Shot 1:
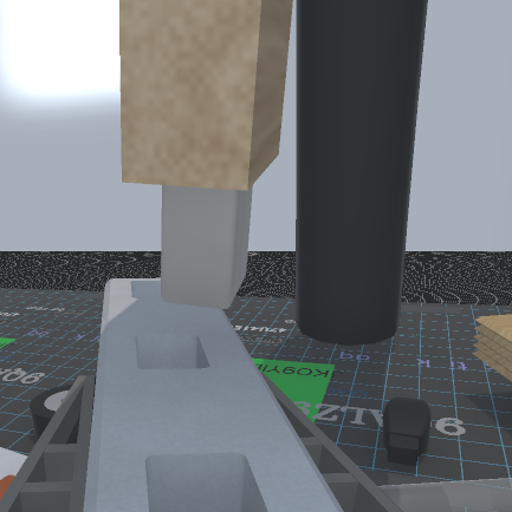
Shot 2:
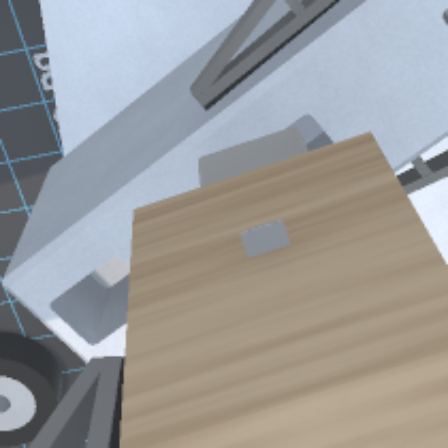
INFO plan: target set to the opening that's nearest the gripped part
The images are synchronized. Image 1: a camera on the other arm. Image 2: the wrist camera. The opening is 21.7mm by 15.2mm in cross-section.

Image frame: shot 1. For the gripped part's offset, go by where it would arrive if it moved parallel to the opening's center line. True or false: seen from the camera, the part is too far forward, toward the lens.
False

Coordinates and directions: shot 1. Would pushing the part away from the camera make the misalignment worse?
Yes

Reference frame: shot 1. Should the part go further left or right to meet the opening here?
left

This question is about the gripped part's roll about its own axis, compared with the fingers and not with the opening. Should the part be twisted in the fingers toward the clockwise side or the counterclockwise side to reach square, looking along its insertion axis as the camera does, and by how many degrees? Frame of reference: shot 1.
the clockwise side, 17 degrees

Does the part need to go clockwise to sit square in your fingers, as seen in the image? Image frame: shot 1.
Yes

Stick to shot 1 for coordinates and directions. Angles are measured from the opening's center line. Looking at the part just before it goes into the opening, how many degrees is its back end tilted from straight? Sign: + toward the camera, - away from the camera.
+6°

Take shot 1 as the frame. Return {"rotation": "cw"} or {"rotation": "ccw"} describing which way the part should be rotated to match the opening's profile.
{"rotation": "ccw"}

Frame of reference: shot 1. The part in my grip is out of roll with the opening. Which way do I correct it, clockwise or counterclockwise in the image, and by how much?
Counterclockwise, by 21°.

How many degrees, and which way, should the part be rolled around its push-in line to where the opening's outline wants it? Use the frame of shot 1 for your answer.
21° counterclockwise.
